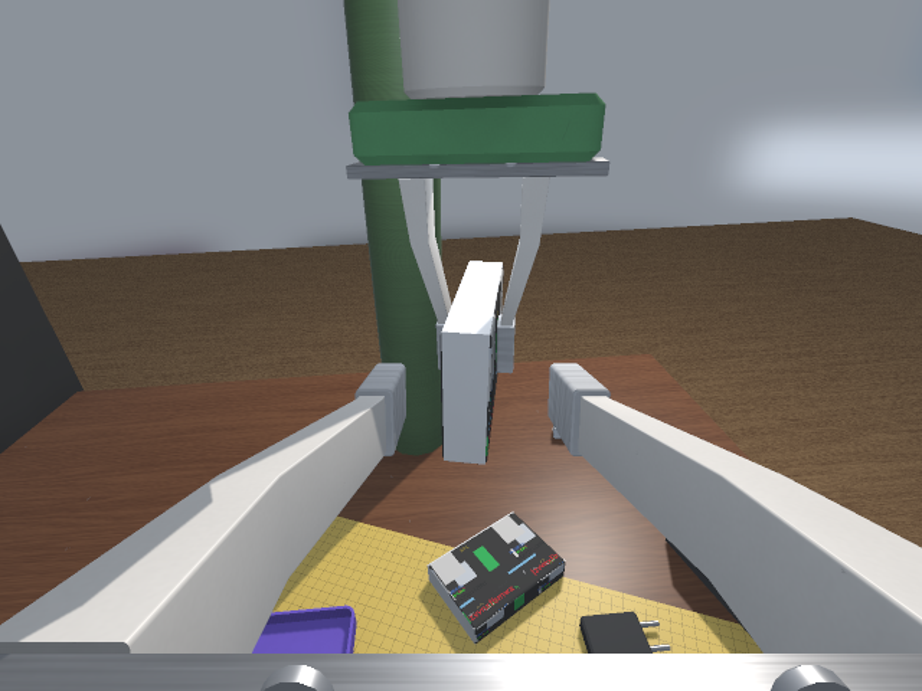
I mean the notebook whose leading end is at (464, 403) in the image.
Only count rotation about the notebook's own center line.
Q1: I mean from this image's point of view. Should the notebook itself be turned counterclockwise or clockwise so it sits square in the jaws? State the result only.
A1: Counterclockwise
